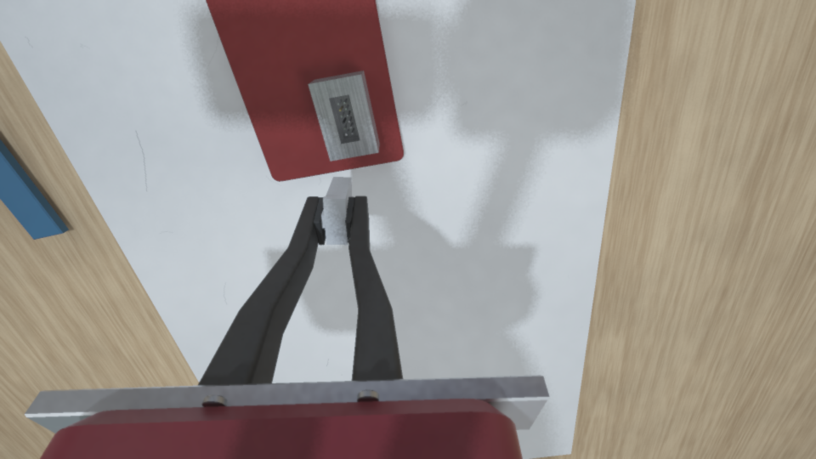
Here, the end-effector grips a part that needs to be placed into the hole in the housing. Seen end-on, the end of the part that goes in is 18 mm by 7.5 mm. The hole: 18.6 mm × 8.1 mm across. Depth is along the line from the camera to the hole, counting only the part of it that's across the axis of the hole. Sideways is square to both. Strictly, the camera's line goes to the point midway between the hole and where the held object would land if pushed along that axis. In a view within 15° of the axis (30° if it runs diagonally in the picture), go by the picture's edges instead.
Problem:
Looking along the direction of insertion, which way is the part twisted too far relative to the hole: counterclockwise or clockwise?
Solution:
clockwise

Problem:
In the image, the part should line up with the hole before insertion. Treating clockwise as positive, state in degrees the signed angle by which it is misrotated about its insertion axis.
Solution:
+12.1°

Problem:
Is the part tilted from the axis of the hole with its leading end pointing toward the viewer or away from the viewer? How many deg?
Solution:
0.0°

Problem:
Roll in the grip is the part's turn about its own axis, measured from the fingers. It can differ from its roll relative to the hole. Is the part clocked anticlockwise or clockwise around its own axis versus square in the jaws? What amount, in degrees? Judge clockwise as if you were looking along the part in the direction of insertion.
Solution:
Clockwise, 2.3°

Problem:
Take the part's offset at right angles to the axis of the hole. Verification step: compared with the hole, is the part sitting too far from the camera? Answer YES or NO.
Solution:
YES

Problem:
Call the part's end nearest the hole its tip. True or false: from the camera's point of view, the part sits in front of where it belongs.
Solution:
False

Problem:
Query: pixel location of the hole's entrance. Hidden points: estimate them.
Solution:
[344, 120]

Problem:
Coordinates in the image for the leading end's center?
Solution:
[343, 196]

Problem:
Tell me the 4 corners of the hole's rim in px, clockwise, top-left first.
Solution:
[328, 98], [349, 94], [360, 140], [341, 144]

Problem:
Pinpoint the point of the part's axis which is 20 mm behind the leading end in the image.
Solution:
[337, 217]

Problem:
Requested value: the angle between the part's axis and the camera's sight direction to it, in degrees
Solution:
25.3°

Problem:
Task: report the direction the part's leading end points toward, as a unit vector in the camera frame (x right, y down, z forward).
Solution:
[-0.05, -0.47, 0.88]

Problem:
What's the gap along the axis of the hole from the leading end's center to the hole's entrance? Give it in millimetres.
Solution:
Can't tell exactly from nearly end-on: probably 2 to 19 mm. A side view would settle it.

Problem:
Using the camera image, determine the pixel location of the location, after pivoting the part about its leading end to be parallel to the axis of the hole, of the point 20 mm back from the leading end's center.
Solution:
[337, 217]

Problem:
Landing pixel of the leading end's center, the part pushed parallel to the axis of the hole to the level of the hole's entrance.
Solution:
[344, 191]
